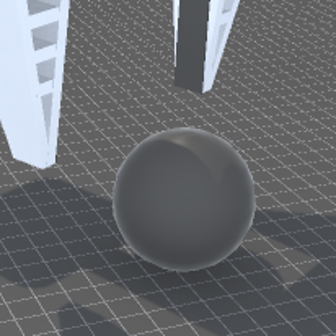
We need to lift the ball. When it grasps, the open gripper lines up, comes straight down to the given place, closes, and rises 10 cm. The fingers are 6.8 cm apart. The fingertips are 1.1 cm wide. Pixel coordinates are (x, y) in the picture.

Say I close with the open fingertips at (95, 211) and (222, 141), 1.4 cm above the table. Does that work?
No
